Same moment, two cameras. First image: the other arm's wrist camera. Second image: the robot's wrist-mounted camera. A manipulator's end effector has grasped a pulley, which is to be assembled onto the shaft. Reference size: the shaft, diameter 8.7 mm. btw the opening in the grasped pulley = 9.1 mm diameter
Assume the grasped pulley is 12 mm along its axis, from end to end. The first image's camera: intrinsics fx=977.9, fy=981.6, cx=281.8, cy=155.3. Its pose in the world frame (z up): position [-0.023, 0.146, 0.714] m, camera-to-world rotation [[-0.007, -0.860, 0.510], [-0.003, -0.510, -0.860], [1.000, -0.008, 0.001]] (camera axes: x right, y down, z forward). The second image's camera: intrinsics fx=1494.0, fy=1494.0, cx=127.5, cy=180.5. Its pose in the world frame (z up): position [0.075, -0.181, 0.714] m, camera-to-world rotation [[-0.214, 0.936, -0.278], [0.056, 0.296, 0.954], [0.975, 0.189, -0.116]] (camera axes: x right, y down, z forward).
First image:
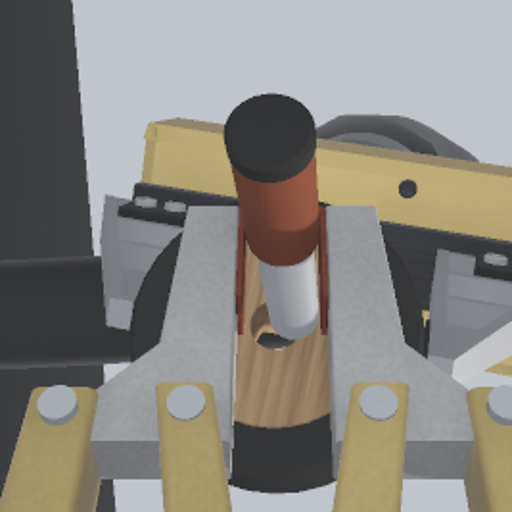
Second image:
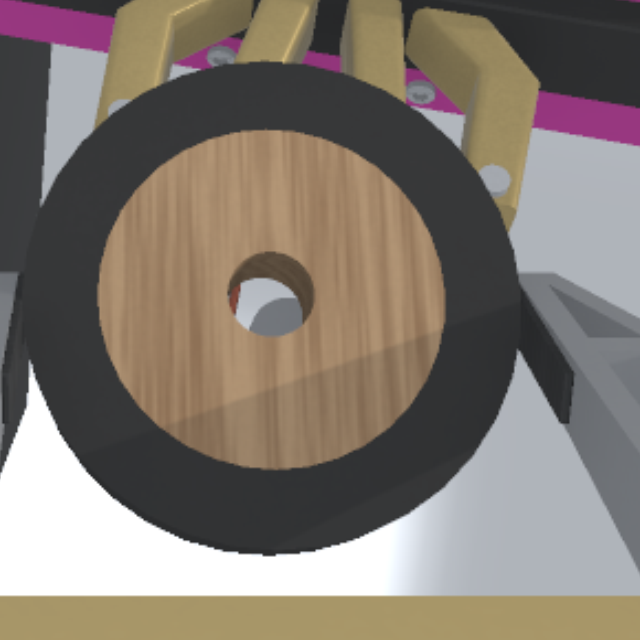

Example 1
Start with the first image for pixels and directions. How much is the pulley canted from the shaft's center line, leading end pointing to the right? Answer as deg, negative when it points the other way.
1
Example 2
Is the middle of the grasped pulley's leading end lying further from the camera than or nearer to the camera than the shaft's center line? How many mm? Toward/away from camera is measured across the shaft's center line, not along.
1 mm nearer
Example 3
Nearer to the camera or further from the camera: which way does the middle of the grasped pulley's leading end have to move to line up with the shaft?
further
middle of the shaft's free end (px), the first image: (294, 315)
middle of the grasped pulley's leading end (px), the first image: (275, 324)
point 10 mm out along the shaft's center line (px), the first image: (297, 336)
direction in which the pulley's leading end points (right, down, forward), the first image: [-0.05, -0.51, -0.86]
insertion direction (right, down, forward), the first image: [-0.06, -0.51, -0.86]
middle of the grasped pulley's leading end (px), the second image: (262, 317)
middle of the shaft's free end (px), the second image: (288, 335)
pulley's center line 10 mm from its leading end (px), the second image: (269, 298)
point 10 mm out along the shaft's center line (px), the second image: (298, 317)
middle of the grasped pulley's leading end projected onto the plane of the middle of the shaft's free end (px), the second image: (261, 319)
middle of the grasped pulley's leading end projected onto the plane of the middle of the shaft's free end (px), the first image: (275, 322)
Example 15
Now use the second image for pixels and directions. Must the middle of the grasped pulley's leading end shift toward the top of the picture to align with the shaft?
no
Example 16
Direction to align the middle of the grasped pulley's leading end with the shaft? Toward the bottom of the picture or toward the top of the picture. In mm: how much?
2 mm down
